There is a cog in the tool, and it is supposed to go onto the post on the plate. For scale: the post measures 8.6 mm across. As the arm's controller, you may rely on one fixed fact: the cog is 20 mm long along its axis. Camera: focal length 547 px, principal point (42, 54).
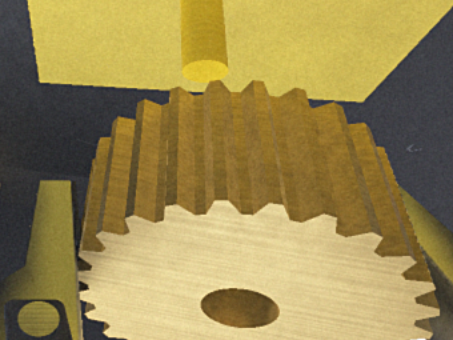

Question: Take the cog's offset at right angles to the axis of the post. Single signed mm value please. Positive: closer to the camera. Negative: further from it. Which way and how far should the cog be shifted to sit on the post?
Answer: -6.1
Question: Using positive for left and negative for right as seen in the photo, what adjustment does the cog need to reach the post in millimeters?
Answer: +3.0 mm
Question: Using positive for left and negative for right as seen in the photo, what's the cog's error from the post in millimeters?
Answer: -3.0 mm
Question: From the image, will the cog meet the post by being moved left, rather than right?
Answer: Yes
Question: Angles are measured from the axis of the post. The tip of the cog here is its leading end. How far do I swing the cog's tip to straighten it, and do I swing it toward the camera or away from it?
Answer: 21°, toward the camera
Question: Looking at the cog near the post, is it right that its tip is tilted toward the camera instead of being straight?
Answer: No
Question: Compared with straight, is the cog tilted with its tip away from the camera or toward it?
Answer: It's tilted with its tip away from the camera.
